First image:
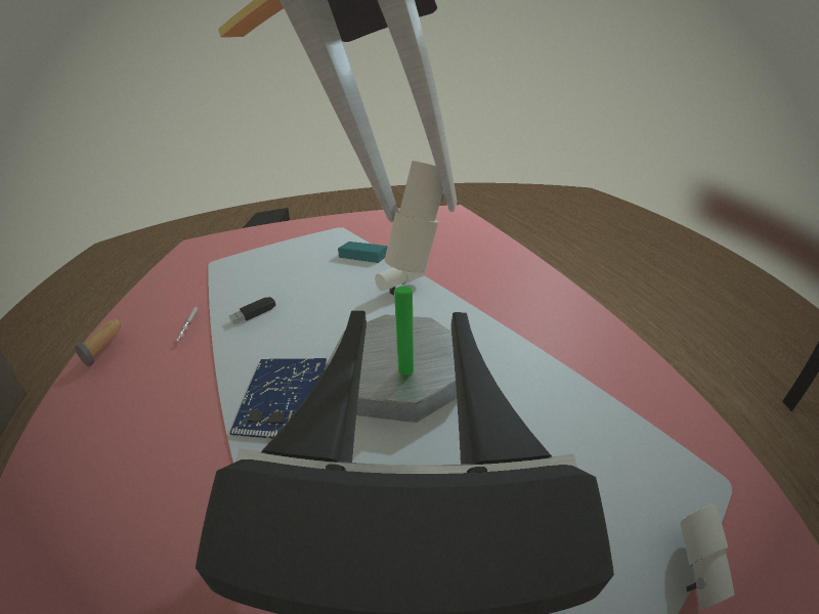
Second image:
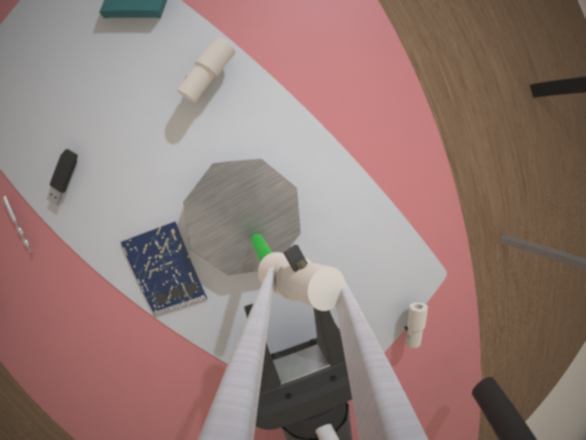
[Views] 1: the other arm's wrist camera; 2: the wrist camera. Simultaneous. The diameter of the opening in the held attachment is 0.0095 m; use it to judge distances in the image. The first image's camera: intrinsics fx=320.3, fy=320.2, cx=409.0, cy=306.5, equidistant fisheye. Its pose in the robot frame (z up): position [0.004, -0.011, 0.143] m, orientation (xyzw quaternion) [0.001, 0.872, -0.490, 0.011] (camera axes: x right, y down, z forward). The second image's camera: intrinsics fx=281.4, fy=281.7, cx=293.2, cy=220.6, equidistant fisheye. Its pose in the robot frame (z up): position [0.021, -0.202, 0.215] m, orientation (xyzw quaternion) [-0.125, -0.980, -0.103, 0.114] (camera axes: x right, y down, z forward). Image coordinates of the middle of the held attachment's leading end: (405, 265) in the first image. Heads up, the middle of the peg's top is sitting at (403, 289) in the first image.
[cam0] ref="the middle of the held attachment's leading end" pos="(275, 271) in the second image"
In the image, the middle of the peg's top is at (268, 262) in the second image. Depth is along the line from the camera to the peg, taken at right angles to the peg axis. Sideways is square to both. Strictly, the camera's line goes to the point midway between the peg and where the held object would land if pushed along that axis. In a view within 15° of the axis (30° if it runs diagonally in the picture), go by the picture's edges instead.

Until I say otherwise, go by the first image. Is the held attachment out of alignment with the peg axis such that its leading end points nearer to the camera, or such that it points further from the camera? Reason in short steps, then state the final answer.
If it were straight, the held attachment would be seen about 66° from end-on
It's seen about 74° from end-on
Its back end leans 74 - 66 = 8° further from the camera, so its leading end points nearer to the camera
Answer: nearer
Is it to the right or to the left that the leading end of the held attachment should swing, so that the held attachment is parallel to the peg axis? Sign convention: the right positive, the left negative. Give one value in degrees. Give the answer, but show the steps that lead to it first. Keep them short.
Leading end at (405, 265)
30 mm back along its center line: (420, 202)
If it were straight, that would be at (403, 201)
The difference has a component of 17.8 px to the right
At about 2.31 px/mm, that's 17.8 / 2.31 = 7.7 mm
Its back end leans asin(7.7 / 30) = 15° that way, so its leading end points to the left
Answer: 15
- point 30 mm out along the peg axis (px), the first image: (401, 230)
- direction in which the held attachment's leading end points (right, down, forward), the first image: [-0.24, 0.89, 0.39]
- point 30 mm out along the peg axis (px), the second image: (280, 283)
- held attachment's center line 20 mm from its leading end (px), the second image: (293, 277)
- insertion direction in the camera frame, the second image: [-0.25, -0.17, 0.95]
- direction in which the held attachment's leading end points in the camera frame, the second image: [-0.45, 0.02, 0.89]
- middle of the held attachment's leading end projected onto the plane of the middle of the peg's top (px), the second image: (271, 263)
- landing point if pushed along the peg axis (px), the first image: (405, 290)
